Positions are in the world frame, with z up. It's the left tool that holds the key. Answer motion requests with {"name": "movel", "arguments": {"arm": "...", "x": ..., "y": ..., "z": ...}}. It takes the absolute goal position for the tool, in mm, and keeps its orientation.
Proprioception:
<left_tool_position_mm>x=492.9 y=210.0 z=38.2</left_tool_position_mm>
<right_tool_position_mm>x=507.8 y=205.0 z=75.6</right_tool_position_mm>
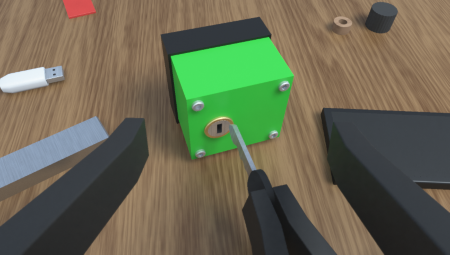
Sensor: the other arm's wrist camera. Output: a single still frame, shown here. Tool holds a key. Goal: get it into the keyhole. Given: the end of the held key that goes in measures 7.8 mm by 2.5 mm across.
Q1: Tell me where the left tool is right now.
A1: x=492.9 y=210.0 z=38.2
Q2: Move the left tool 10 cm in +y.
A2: {"name": "movel", "arguments": {"arm": "left", "x": 492.9, "y": 310.0, "z": 38.2}}
